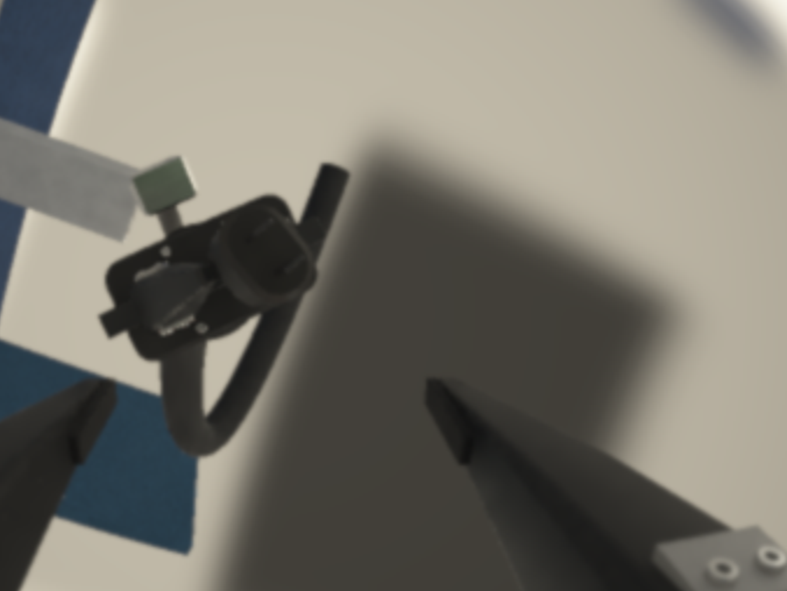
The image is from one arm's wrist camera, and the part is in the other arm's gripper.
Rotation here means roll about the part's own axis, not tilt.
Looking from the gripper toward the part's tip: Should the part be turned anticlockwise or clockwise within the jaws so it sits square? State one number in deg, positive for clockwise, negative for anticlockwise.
-15.4

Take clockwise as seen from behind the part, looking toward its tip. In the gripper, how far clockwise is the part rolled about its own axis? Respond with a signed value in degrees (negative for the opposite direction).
15.4

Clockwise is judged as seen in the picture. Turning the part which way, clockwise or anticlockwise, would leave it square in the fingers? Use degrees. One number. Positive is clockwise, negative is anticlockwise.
15.4

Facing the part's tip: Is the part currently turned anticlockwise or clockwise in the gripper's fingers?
Anticlockwise
